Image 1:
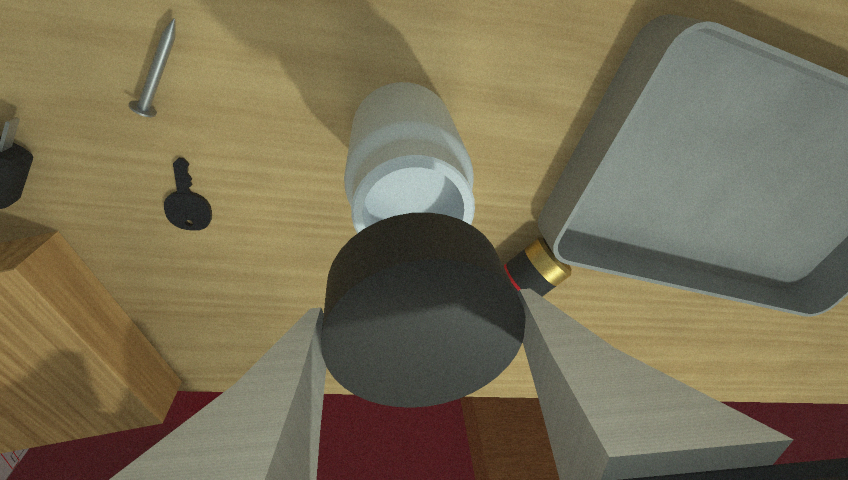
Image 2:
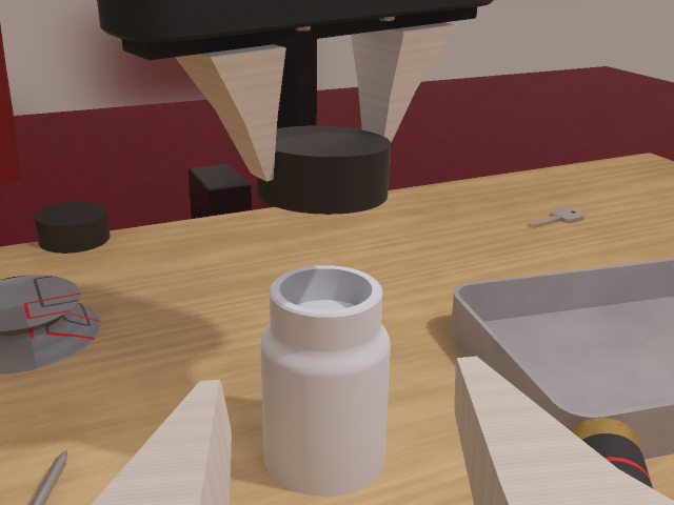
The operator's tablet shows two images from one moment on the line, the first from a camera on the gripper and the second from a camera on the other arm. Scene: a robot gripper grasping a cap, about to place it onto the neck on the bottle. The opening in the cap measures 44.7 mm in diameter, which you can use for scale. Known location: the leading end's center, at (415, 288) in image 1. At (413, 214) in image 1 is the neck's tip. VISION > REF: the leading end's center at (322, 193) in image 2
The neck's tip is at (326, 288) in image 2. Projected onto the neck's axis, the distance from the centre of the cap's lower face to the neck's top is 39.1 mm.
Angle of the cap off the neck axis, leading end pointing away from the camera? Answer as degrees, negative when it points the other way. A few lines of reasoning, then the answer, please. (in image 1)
If it were straight, the cap would be seen about 41° from end-on
It's seen about 40° from end-on
Its rear end leans 41 - 40 = 1° toward the camera, so its leading end points away from the camera
Answer: 1
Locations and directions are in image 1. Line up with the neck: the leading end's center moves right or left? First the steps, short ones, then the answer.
Leading end at (415, 288), neck at (413, 214)
Gap along the axis ≈ 39.1 mm
Pushed straight on, it lands at (407, 214)
Its miss has a component of 6.3 px left
Scale that way ≈ 2.84 px/mm
Offset = 6.3 / 2.84 = 2.2 mm
Answer: right
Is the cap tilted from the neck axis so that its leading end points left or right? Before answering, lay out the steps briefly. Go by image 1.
Leading end at (415, 288)
10 mm back along its center line: (420, 313)
If it were straight, that would be at (418, 314)
The difference has a component of 1.8 px right
At about 3.95 px/mm, that's 1.8 / 3.95 = 0.5 mm
Its rear end leans asin(0.5 / 10) = 3° that way, so its leading end points left
Answer: left
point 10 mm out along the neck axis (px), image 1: (416, 229)
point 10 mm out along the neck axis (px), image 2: (326, 264)
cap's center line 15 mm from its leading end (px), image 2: (323, 153)
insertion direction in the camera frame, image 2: [-0.01, 0.91, 0.41]
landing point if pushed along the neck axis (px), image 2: (321, 289)
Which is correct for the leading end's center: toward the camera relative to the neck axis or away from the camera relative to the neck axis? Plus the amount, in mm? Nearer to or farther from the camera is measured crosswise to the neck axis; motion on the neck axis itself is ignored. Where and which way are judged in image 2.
toward, 1.3 mm
